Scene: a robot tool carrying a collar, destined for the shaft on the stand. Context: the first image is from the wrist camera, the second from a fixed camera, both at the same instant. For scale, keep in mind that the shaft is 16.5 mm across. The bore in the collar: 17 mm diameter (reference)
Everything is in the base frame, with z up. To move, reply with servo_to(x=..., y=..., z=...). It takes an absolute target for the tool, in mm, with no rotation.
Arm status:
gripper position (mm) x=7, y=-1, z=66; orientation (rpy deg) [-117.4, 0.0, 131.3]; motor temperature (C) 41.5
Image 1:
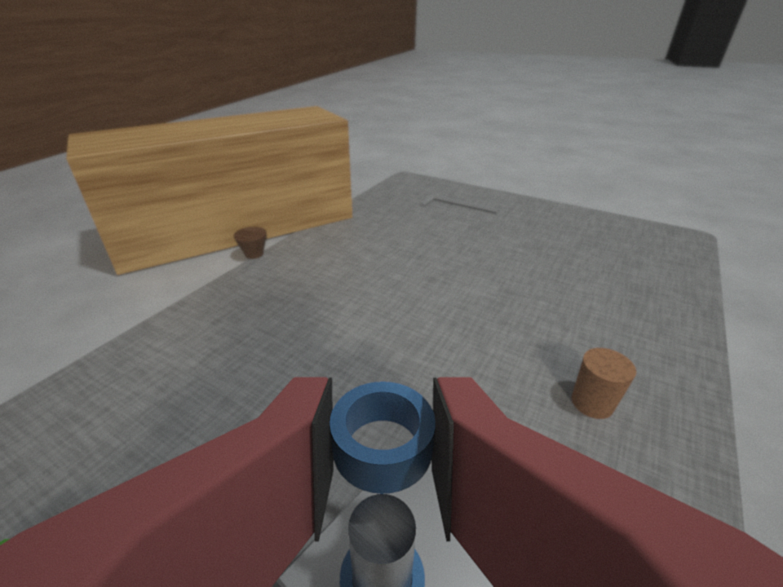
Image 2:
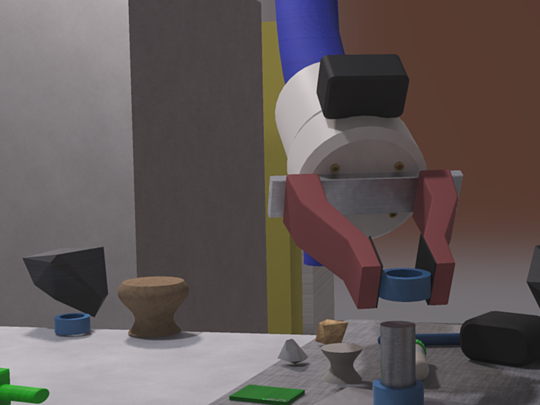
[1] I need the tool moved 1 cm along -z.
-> servo_to(x=7, y=-1, z=56)
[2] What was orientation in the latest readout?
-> [-117.4, 0.0, 131.3]
